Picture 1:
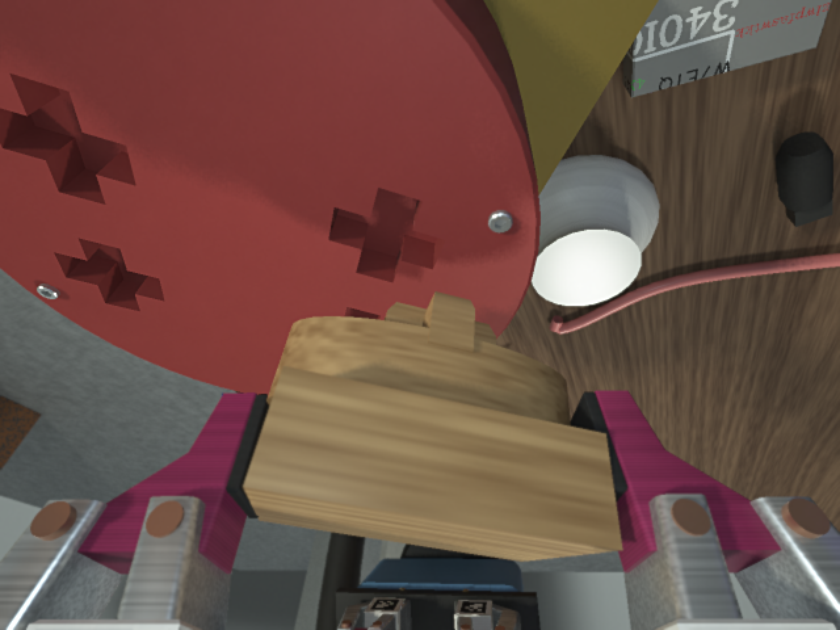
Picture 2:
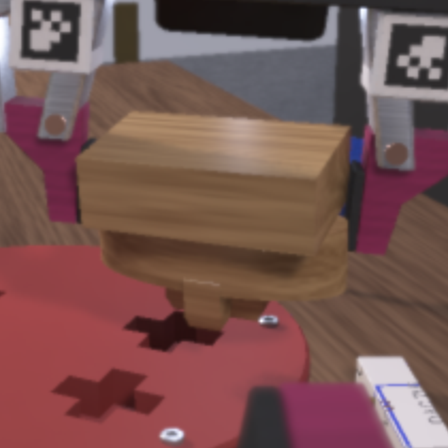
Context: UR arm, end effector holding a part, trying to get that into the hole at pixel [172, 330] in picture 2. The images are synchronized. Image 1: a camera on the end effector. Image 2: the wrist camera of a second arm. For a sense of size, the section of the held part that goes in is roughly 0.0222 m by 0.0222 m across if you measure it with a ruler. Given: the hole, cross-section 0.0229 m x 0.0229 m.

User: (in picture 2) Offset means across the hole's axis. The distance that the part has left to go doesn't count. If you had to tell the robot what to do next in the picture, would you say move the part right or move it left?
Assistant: I'd say move it left.
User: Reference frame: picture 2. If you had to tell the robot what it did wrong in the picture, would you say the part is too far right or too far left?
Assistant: I'd say it's too far right.
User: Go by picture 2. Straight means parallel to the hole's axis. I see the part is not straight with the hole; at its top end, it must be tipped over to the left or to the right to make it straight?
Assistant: It must be tipped to the right.
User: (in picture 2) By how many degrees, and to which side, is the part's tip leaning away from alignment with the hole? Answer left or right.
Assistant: 2 degrees, right
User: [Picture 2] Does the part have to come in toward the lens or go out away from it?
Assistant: out
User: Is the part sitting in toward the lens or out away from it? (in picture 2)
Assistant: in
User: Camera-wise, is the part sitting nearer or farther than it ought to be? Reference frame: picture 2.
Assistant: nearer
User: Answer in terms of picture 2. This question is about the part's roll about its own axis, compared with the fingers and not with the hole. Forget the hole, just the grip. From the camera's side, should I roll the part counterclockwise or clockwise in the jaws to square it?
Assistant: counterclockwise
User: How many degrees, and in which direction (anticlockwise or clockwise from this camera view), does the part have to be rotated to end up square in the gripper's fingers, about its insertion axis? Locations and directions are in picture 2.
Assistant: 15°, anticlockwise
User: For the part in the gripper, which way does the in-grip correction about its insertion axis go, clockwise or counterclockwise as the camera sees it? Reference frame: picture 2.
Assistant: counterclockwise
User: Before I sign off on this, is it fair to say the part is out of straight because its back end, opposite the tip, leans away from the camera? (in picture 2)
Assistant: No
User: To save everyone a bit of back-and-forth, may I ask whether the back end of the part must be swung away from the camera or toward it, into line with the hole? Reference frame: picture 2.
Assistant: Away
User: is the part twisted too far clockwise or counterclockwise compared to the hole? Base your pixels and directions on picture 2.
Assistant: counterclockwise
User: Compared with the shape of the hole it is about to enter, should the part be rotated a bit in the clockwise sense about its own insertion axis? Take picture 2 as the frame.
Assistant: Yes
